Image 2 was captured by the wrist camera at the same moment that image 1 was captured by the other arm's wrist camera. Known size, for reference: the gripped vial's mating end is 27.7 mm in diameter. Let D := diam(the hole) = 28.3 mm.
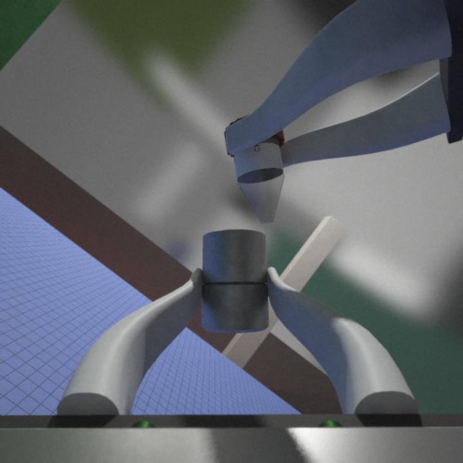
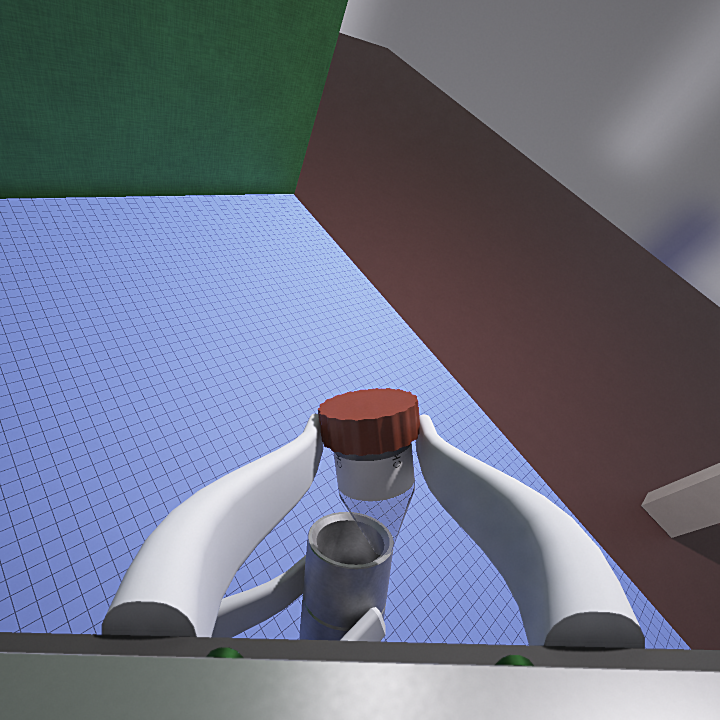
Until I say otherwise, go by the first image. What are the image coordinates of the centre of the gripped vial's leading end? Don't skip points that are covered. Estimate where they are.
(267, 223)
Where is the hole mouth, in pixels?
(234, 236)
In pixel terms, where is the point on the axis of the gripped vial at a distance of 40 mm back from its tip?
(257, 157)
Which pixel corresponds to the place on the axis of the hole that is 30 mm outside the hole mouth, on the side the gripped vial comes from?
(233, 188)
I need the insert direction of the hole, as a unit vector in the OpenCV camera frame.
[0.01, 0.97, -0.23]
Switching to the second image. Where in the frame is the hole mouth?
(351, 536)
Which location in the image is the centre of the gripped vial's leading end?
(383, 548)
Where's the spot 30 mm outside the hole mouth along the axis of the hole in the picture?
(358, 470)
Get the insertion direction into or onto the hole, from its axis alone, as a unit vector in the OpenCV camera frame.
[-0.10, 0.97, 0.20]
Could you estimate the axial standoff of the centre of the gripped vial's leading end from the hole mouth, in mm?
7.5 mm
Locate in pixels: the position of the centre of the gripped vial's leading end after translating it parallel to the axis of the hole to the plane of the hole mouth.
(381, 566)
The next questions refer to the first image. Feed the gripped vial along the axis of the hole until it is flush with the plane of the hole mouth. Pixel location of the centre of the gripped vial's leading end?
(268, 235)
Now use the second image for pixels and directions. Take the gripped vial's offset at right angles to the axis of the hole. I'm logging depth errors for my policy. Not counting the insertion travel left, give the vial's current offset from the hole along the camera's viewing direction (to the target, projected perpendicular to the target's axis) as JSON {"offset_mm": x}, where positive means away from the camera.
{"offset_mm": -14.5}
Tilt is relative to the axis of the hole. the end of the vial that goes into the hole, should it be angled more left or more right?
left
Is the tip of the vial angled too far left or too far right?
Too far right
